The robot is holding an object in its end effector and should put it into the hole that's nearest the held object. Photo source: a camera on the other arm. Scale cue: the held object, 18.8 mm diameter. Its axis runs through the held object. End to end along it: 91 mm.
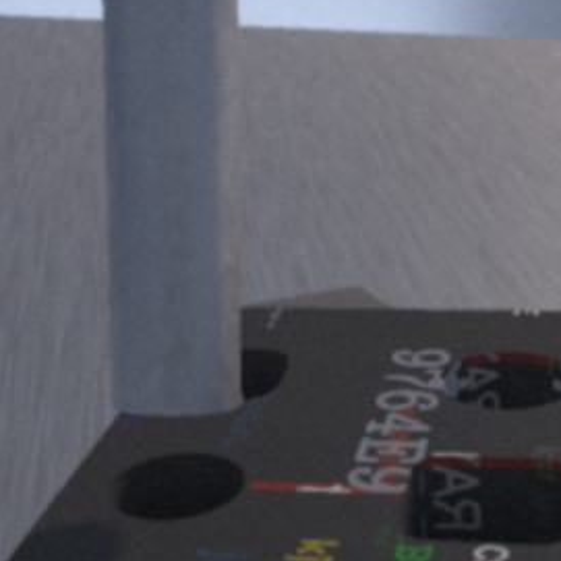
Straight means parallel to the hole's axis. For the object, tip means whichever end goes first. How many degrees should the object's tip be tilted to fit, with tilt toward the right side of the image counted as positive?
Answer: 7°
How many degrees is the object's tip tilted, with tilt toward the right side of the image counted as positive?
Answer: -7°
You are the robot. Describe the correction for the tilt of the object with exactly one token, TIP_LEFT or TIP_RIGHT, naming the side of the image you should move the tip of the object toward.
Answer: TIP_RIGHT
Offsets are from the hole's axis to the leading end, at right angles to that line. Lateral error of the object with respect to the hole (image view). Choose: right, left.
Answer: Right
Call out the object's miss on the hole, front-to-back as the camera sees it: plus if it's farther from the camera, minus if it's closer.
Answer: -1.6 mm
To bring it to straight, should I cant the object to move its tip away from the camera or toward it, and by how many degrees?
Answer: Tip away from the camera, 15°
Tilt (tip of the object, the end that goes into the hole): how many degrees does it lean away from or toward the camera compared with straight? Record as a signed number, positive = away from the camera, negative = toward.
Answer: -15°
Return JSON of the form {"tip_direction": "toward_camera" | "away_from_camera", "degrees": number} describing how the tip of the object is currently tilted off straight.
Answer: {"tip_direction": "toward_camera", "degrees": 15}
